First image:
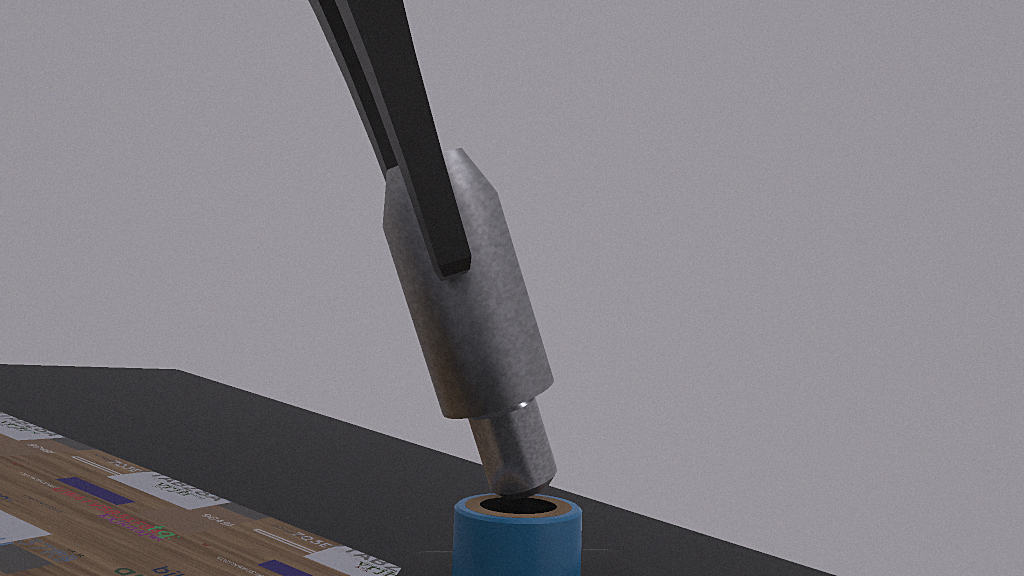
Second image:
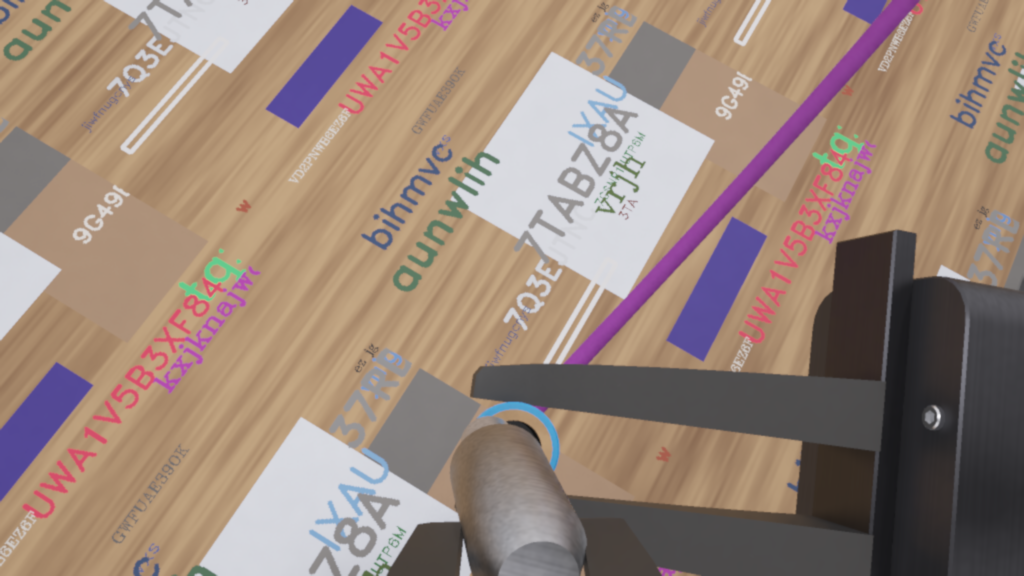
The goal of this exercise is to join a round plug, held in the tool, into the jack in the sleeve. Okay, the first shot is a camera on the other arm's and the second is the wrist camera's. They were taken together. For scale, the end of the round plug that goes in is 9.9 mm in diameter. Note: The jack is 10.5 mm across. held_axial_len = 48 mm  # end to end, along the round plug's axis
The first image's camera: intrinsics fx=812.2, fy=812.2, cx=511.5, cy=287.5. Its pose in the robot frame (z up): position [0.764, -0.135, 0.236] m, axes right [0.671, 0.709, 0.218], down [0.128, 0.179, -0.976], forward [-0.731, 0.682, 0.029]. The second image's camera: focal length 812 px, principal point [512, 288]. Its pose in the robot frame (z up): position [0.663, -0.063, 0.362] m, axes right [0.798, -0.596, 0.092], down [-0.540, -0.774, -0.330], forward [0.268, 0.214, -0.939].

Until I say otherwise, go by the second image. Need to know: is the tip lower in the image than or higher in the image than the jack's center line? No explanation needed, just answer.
Higher
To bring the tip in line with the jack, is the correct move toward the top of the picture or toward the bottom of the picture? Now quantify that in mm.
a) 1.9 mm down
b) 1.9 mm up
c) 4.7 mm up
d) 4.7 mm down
a
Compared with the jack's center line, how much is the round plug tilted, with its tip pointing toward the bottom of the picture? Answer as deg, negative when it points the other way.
-19.7
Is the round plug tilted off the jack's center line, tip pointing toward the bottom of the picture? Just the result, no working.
No
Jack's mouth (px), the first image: [518, 505]
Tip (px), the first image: [526, 488]
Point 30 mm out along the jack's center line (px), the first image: [525, 284]
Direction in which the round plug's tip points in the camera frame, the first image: [0.29, 0.95, 0.12]
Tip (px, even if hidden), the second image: [486, 438]
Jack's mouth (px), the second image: [513, 448]
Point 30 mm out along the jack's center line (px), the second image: [524, 457]
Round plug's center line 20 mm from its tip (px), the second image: [503, 485]
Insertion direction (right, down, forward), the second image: [-0.05, 0.15, 0.99]
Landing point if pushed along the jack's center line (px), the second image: [486, 438]
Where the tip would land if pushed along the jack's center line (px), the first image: [526, 497]
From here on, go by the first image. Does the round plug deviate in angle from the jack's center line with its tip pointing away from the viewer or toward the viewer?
Away
